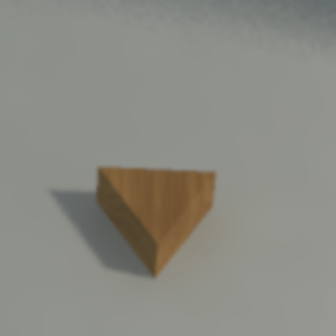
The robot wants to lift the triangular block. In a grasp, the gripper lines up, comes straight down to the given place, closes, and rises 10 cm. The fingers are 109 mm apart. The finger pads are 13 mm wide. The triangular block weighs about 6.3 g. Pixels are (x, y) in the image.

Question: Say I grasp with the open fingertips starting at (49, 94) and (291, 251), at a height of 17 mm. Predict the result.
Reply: A finger catches its edge, and pushes it aside.
